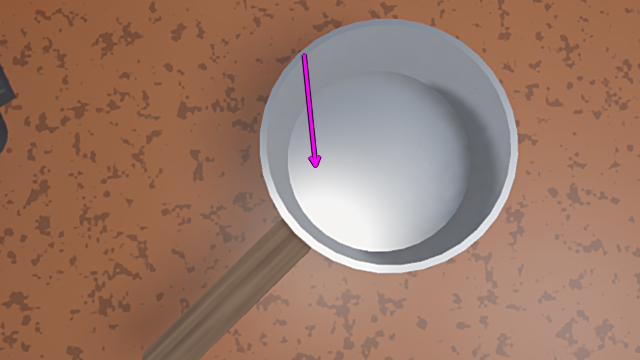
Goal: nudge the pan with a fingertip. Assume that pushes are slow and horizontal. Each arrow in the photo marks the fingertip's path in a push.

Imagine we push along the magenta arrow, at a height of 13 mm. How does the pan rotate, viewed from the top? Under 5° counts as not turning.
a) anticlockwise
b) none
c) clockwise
a
